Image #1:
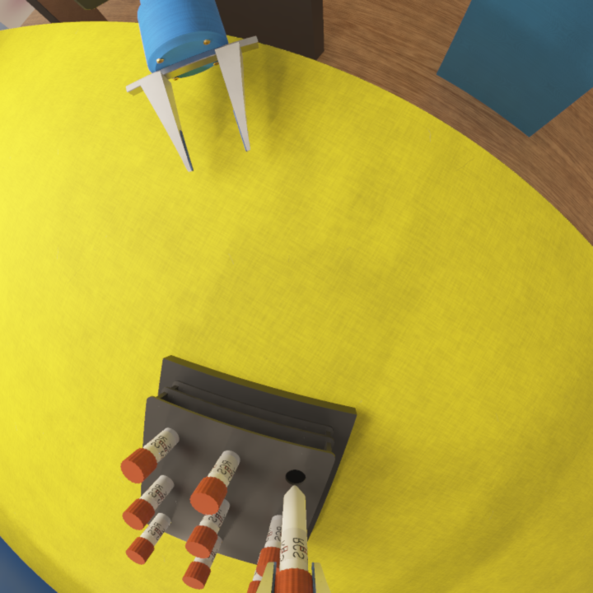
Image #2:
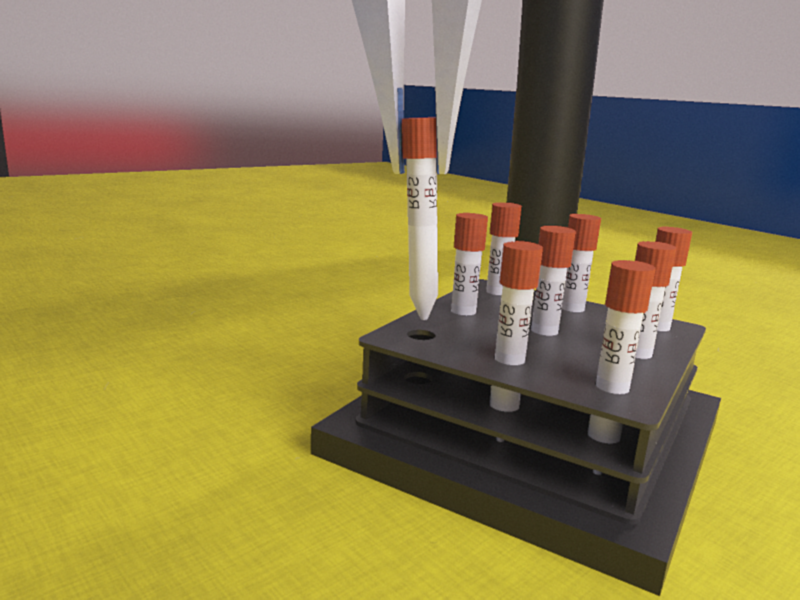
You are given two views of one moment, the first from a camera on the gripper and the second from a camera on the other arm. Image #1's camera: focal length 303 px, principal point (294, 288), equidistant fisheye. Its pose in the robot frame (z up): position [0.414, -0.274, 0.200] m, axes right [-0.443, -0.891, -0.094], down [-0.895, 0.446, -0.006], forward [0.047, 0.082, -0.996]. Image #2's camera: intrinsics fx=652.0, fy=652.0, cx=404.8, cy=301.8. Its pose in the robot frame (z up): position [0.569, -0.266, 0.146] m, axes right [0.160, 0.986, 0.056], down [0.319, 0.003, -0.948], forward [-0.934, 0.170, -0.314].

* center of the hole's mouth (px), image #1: (295, 477)
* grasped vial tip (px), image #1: (294, 487)
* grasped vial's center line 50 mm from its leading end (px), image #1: (294, 551)
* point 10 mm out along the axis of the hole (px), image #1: (293, 487)
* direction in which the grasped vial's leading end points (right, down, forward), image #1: [0.01, -0.01, 1.00]
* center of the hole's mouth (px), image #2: (421, 334)
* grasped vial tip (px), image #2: (424, 318)
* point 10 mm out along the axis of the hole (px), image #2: (422, 311)
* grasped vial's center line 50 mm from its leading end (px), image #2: (421, 196)
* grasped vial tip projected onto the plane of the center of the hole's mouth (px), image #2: (423, 332)
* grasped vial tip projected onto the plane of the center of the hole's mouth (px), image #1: (295, 481)

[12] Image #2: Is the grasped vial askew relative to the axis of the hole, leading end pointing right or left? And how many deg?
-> right, 5°

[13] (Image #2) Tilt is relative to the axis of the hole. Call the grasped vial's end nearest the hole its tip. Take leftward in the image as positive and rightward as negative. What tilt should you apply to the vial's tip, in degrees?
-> 5°

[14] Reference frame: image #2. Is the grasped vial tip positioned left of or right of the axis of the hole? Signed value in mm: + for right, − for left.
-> 0.6

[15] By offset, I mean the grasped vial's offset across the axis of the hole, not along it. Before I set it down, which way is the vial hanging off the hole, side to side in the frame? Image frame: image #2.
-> Right

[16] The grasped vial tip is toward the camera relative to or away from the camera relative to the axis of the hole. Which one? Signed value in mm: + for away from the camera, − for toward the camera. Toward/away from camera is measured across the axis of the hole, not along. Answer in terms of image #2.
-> 2.8

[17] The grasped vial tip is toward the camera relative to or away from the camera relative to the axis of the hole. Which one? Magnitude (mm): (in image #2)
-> away, 2.8 mm

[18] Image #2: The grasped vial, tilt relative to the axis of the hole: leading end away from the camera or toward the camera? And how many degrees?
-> toward, 2°
